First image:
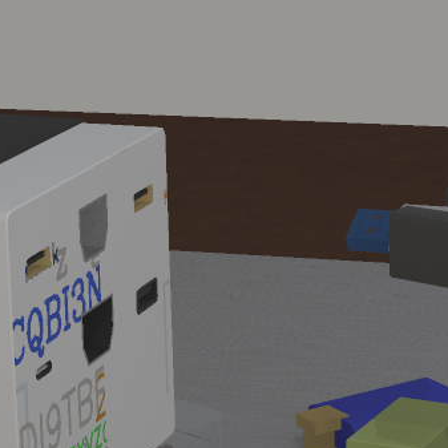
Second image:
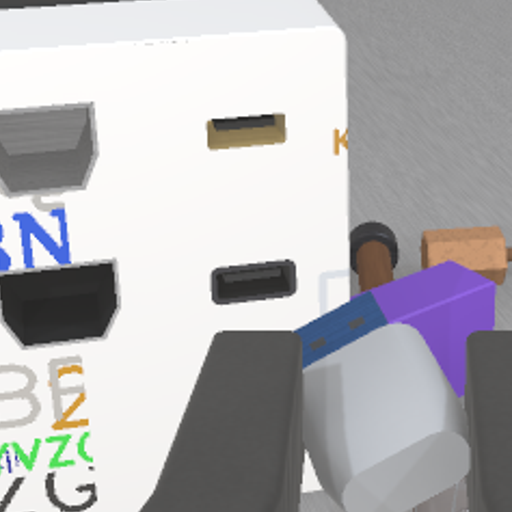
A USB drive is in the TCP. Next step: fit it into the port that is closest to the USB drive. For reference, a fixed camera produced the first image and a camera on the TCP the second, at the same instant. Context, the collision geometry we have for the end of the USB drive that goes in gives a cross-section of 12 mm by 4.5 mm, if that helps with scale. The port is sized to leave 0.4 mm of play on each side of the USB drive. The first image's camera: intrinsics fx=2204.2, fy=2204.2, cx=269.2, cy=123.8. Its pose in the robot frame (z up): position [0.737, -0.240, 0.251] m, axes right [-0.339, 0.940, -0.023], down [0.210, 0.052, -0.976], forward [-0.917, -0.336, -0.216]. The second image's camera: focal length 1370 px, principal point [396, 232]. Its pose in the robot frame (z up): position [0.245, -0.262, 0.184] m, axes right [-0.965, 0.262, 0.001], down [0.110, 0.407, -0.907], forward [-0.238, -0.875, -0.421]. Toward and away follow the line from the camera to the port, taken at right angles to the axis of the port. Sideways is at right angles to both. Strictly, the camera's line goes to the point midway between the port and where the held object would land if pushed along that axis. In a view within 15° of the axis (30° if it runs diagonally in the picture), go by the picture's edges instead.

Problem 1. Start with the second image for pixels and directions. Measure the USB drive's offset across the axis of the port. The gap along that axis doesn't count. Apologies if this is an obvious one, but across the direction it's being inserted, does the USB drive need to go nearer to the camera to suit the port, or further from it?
nearer
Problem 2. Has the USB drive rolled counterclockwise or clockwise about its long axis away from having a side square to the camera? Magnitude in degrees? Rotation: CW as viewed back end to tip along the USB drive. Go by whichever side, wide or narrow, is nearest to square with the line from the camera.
3° counterclockwise
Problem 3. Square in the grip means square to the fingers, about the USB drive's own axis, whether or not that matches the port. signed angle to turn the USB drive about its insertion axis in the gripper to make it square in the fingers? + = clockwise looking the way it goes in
+24°
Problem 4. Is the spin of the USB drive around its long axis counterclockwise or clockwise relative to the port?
Counterclockwise
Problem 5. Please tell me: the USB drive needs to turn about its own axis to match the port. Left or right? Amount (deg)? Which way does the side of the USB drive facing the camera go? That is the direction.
24° right
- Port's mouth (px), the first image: [143, 198]
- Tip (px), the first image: [352, 229]
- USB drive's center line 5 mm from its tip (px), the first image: [371, 230]
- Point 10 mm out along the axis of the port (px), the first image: [178, 200]
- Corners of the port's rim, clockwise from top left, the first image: [133, 194], [152, 183], [153, 202], [134, 213]
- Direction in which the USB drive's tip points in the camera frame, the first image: [-0.94, -0.05, 0.34]
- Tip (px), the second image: [334, 325]
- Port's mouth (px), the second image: [246, 131]
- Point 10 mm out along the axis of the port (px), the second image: [257, 153]
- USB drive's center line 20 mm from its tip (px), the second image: [374, 408]
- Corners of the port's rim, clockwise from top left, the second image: [206, 119], [285, 112], [286, 143], [208, 150]
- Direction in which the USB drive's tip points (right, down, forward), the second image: [-0.26, -0.41, 0.88]
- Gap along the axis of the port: 58.1 mm
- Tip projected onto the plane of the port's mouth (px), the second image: [254, 158]
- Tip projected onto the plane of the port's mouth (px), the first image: [145, 214]
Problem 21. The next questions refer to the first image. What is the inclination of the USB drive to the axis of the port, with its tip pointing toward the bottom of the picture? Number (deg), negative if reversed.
0
